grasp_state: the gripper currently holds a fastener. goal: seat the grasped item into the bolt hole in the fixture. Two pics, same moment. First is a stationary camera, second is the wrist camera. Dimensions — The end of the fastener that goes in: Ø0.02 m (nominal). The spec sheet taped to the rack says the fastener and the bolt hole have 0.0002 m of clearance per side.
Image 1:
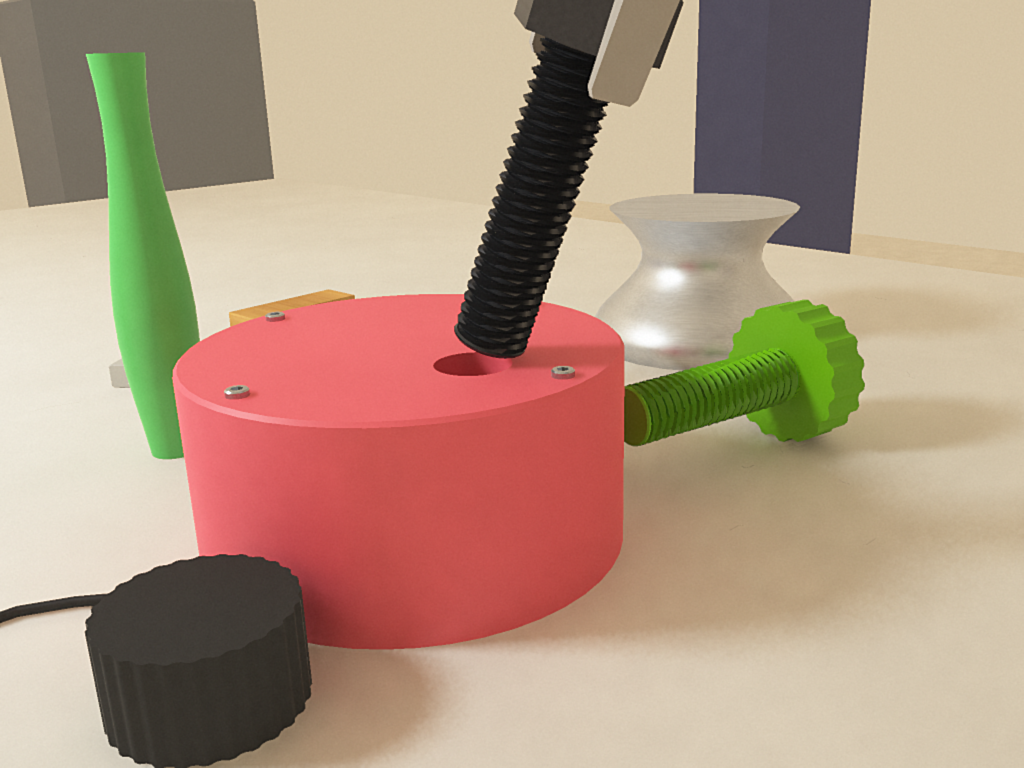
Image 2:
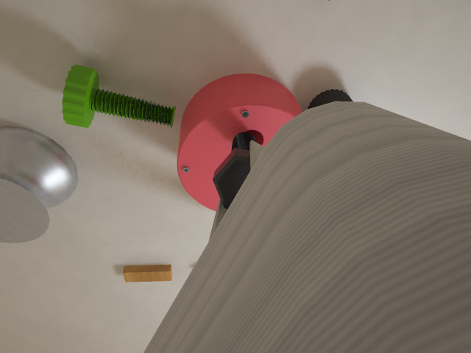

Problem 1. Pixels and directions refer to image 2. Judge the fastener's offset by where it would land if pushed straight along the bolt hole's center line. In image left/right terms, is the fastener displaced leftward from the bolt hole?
Yes
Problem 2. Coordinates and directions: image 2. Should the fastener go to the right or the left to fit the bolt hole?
It should go to the right.
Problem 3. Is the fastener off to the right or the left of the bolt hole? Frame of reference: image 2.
It's off to the left.
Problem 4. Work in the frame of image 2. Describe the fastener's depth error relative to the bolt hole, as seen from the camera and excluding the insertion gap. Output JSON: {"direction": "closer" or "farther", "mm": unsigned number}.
{"direction": "closer", "mm": 1.7}
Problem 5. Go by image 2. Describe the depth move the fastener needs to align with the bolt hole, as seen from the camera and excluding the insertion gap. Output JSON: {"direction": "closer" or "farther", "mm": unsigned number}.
{"direction": "farther", "mm": 1.7}
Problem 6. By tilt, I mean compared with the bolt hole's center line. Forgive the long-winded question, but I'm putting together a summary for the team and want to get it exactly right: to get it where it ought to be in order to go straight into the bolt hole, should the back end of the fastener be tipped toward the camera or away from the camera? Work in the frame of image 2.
Away
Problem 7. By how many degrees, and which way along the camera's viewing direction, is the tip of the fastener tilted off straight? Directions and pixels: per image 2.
21° away from the camera
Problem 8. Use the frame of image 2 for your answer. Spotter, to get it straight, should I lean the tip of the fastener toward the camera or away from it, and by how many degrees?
Toward the camera, 21°
